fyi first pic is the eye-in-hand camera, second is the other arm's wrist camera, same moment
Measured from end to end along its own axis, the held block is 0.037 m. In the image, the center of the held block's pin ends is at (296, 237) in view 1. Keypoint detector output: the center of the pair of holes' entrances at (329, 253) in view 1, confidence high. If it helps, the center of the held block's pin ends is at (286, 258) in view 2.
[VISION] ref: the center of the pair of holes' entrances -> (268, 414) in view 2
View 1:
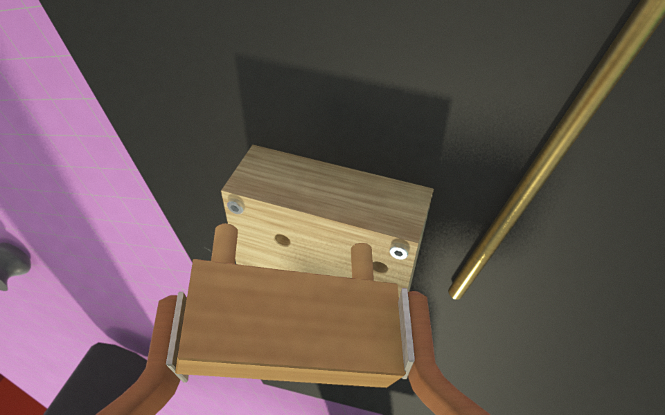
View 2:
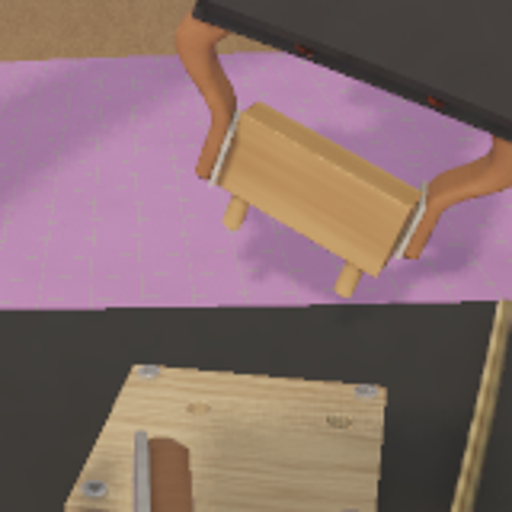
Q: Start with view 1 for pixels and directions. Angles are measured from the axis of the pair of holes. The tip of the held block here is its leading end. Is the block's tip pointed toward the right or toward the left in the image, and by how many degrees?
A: Toward the left, 21°
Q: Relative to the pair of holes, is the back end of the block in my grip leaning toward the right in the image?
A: Yes
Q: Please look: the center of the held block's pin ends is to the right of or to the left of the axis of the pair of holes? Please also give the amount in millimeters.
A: left, 12 mm
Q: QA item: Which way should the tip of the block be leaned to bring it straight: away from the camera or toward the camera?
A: The tip should be leaned 4° away from the camera.
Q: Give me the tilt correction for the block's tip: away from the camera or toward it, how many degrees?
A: Away from the camera, 4°
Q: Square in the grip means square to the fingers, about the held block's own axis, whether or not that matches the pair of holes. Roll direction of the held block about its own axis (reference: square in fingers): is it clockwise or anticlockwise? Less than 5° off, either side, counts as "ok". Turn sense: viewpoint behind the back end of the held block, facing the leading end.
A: clockwise
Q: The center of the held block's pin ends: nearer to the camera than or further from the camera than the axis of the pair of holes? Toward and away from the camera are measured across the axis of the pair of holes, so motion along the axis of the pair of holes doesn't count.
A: nearer
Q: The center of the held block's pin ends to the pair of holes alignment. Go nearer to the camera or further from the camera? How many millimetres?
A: further, 39 mm
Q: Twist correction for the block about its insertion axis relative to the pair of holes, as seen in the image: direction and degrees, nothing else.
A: counterclockwise 17°
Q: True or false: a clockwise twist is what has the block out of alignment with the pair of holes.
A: True
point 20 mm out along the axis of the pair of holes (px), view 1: (310, 298)
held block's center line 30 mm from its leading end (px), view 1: (293, 345)
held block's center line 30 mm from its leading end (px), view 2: (323, 172)
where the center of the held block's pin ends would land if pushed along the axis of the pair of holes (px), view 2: (283, 340)
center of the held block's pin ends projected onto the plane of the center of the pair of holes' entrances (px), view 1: (328, 173)
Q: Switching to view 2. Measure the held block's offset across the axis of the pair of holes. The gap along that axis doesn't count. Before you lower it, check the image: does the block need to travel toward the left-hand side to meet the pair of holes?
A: Yes
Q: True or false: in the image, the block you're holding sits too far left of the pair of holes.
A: False
